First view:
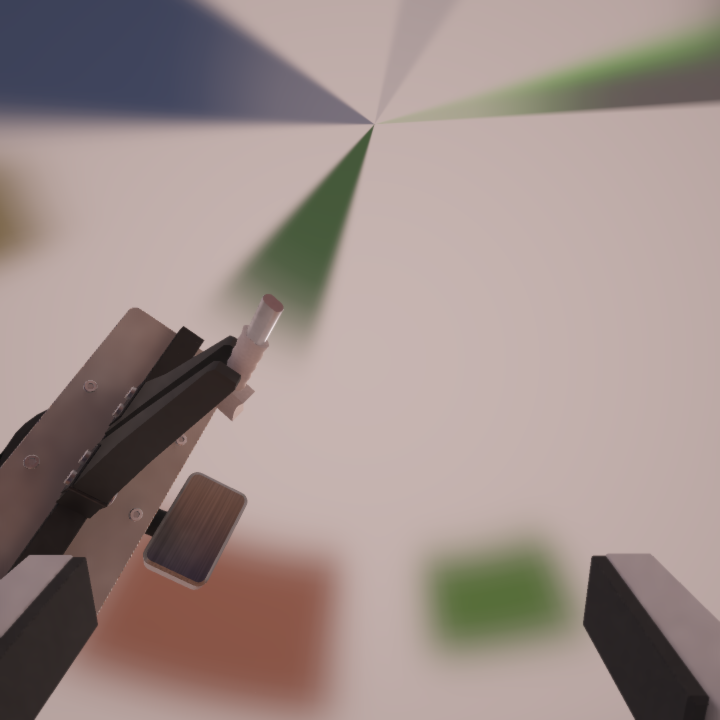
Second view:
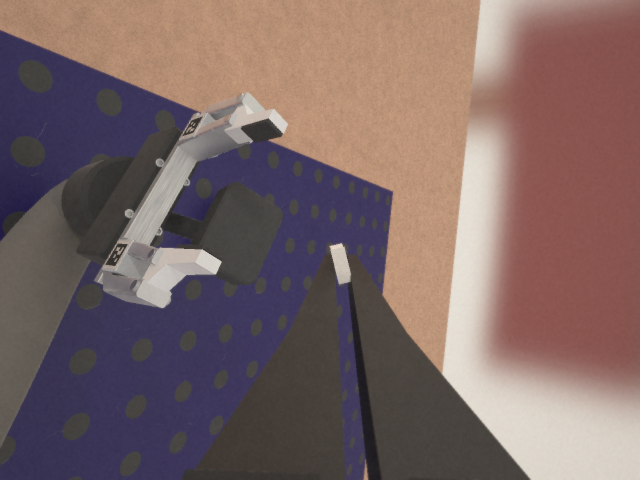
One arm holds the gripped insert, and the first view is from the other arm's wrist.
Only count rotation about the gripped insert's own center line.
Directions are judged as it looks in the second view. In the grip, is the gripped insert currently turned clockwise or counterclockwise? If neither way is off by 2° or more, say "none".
Counterclockwise
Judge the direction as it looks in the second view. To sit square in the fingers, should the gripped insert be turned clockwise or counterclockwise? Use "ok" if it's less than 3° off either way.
Clockwise
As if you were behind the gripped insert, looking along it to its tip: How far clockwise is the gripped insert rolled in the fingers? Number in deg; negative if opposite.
-16
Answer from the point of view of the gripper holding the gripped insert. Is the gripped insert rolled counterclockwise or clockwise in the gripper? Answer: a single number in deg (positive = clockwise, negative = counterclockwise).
-16
